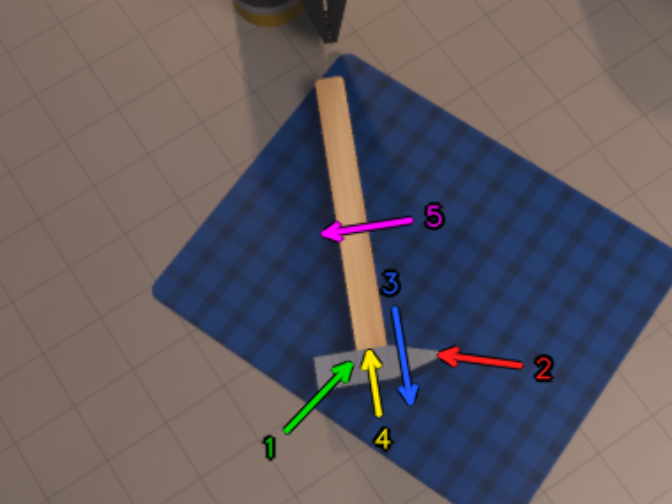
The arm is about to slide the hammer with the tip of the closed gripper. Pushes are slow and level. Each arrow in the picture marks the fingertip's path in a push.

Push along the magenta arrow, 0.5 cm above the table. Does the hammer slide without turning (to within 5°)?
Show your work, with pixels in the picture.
The push goes from (410, 220) to (324, 233).
In the picture, it goes mostly left.
The center of mass is at (367, 347).
The push's line passes above the center of mass.
Pushing left, above the center of mass, turns it counterclockwise.
Answer: No.
